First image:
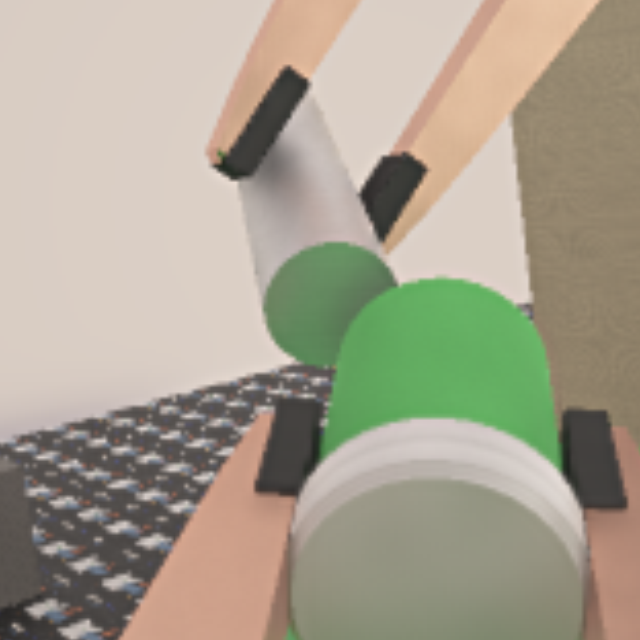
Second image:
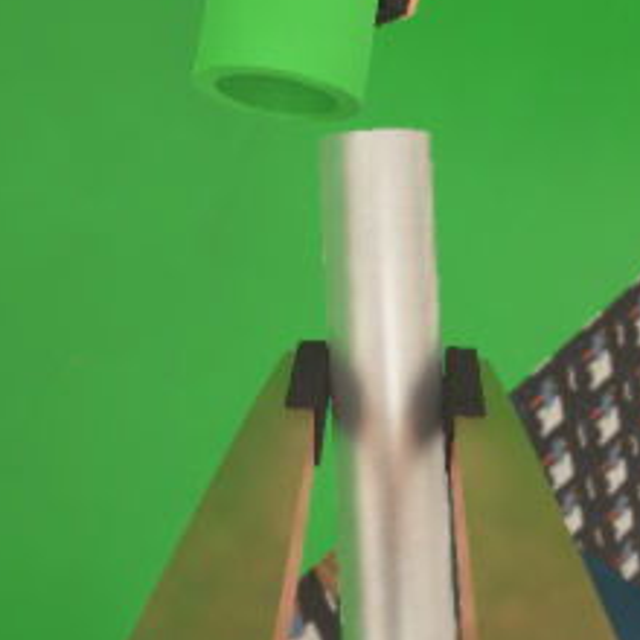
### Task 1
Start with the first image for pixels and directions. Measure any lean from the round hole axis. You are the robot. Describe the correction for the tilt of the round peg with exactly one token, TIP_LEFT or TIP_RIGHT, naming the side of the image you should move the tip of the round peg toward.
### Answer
TIP_LEFT
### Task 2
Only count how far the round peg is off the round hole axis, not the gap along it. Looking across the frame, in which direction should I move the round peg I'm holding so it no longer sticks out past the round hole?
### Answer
To the right.
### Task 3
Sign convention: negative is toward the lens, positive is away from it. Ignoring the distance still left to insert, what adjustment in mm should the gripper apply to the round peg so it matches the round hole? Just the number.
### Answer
6.0
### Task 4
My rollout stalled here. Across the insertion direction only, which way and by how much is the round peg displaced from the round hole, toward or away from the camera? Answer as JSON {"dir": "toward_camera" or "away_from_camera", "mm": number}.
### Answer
{"dir": "toward_camera", "mm": 6.0}
